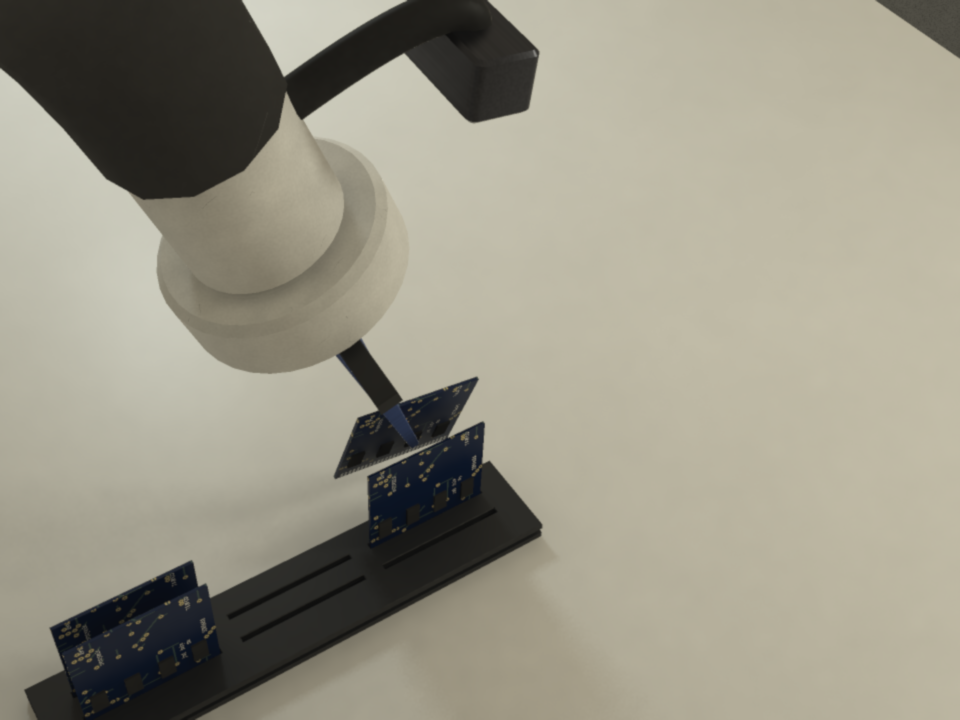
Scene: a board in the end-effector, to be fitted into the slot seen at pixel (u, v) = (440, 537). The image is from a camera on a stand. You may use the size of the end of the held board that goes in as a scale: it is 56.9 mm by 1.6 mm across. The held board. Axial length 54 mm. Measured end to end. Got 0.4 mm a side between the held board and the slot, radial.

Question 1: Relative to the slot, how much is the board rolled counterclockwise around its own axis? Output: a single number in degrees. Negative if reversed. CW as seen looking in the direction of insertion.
-3

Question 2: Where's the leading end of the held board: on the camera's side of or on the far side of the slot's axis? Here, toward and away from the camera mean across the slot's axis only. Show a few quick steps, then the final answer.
Lower end at (391, 457), slot at (440, 537)
Gap along the axis ≈ 17.7 mm
Pushed straight in, it lands at (391, 481)
Its miss has a component of 55.8 px away from the camera
Scale that way ≈ 1.81 px/mm
Offset = 55.8 / 1.81 = 30.8 mm
Answer: Far side

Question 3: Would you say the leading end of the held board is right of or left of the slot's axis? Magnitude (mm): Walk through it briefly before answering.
Lower end at (391, 457), slot at (440, 537)
Gap along the axis ≈ 17.7 mm
Pushed straight in, it lands at (391, 481)
Its miss has a component of 49.8 px left
Scale that way ≈ 2.25 px/mm
Offset = 49.8 / 2.25 = 22.1 mm
Answer: Left, 22.1 mm

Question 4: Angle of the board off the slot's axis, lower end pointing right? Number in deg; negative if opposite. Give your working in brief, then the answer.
Lower end at (391, 457)
50 mm back along its center line: (417, 402)
If it were straight, that would be at (390, 381)
The difference has a component of 27.0 px right
At about 2.41 px/mm, that's 27.0 / 2.41 = 11.2 mm
Its tail end leans asin(11.2 / 50) = 13° that way, so its lower end points left
Answer: -13

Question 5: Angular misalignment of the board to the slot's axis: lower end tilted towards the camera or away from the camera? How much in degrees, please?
Away, 11°

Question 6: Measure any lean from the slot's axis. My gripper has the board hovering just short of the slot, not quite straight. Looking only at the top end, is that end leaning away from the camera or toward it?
Toward the camera.
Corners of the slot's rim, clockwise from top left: (382, 564), (493, 507), (496, 511), (385, 568)
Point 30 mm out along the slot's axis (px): (442, 496)
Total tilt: 17°
